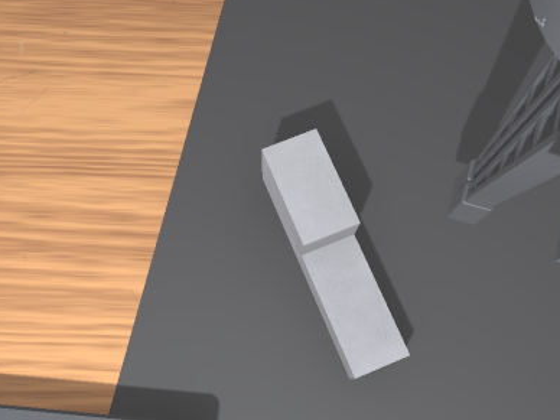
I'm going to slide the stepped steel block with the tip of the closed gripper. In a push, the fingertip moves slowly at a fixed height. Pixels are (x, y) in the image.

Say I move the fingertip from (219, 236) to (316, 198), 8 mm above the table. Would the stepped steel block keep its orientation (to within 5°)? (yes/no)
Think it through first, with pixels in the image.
In the image, it goes mostly right.
The center of mass is at (324, 239).
The push's line passes above the center of mass.
Pushing right, above the center of mass, turns it clockwise.
Answer: no
